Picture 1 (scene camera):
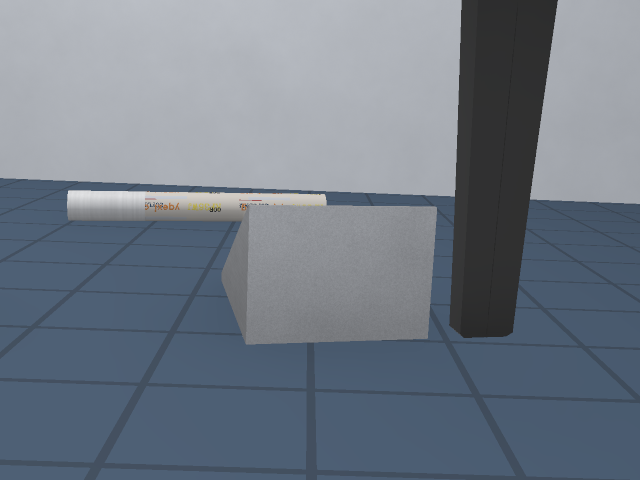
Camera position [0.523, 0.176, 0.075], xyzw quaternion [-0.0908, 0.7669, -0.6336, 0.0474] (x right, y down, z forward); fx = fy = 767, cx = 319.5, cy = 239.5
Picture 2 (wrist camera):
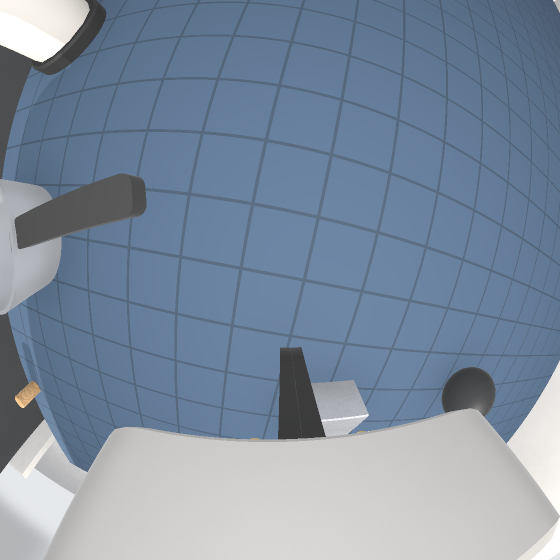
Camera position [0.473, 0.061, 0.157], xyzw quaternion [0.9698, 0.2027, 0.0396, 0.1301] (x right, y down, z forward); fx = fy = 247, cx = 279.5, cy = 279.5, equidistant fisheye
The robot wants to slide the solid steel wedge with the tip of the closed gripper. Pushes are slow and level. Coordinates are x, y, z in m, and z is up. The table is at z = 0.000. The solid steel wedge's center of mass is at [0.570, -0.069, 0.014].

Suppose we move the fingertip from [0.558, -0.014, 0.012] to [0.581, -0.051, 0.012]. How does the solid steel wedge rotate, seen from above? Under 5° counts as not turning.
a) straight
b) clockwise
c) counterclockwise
b
